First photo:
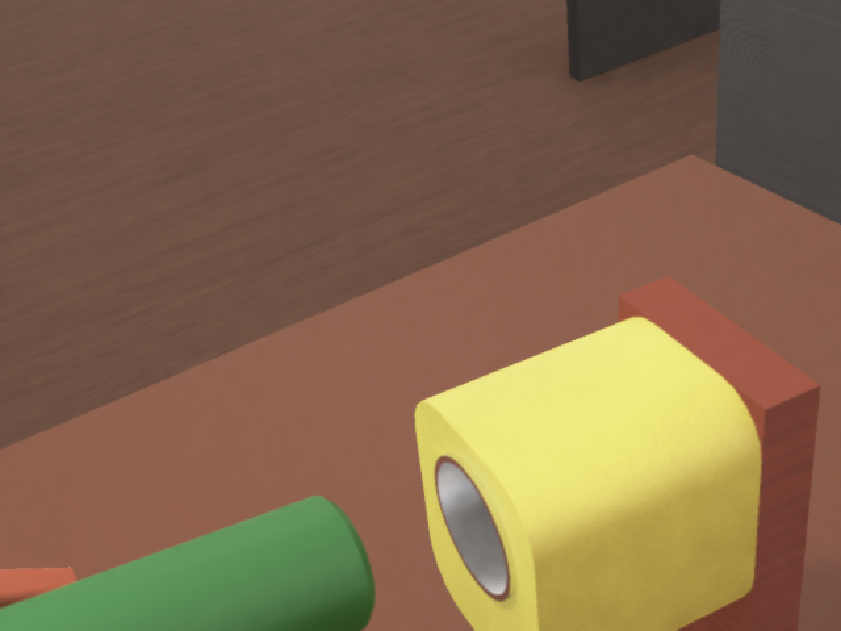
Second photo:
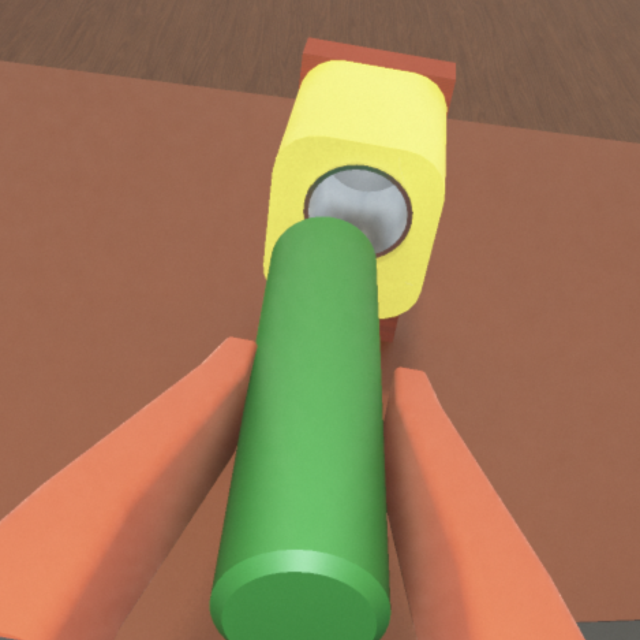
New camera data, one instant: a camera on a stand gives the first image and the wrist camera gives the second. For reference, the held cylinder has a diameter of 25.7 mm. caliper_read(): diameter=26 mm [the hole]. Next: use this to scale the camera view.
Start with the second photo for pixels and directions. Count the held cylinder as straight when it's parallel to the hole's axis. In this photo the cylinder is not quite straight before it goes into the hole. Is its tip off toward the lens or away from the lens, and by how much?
Away from the lens, 6.9°

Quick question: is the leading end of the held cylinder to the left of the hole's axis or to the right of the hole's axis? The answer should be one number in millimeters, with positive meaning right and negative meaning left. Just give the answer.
-6.2

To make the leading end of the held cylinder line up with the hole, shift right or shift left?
Right

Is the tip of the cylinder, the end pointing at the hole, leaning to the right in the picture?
No

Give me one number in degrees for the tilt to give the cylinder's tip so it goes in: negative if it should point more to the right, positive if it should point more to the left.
-3.9°

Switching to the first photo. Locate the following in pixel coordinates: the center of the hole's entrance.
[470, 528]

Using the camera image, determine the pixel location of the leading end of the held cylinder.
[346, 558]

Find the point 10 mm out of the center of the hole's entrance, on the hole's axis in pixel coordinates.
[423, 549]

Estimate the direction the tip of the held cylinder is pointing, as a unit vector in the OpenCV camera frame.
[0.86, -0.26, 0.44]

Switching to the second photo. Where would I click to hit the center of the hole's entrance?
[357, 214]

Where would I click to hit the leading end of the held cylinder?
[323, 261]

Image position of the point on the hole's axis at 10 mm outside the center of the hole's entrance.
[354, 235]

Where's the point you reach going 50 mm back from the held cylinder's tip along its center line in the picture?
[315, 383]

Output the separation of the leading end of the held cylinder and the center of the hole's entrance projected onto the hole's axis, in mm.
22.7 mm

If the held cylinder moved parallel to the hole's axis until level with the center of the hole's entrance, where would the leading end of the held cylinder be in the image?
[333, 212]

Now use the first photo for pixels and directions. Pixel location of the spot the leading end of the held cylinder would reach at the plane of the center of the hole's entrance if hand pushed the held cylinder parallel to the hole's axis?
[455, 511]

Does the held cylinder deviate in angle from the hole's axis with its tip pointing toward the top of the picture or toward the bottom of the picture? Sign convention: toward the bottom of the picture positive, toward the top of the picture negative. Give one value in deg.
+1.8

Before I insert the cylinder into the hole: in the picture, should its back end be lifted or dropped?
Dropped
